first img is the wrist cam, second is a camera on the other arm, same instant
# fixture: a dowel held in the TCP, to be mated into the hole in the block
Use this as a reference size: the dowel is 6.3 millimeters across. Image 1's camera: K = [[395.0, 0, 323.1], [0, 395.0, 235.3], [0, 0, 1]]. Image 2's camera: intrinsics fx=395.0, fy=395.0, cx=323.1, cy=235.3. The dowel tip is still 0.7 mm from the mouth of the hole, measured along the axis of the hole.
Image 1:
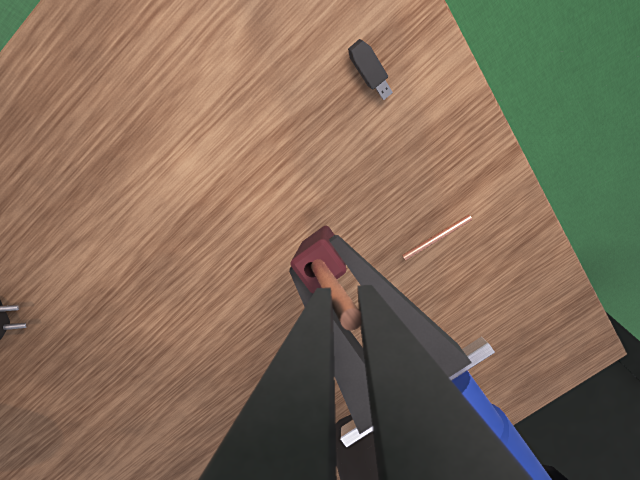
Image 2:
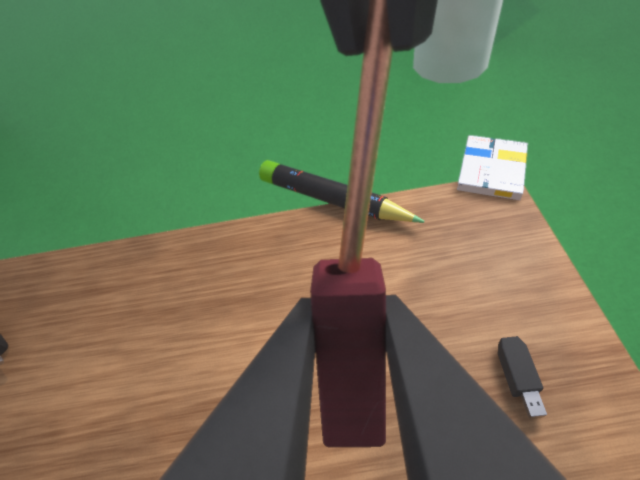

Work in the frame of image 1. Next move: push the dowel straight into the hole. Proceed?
Not yet. Swing the dowel's tail end 10 degrees left, pivoting on its tip. Shift the dowel 2.8 mm left and 1.8 mm toward the bottom of the picture. Then guide it straight in.
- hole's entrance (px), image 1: [312, 269]
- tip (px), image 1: [318, 266]
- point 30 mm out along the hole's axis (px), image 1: [307, 287]
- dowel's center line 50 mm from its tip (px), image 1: [337, 297]
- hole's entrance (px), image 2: [337, 269]
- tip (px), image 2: [349, 266]
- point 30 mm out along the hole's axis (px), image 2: [331, 165]
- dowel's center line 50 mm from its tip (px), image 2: [374, 80]
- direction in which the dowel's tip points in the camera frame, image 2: [-0.08, 0.88, 0.47]
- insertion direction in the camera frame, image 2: [0.06, 0.92, 0.38]
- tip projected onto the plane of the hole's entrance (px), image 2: [349, 268]
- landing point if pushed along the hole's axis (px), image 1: [318, 265]
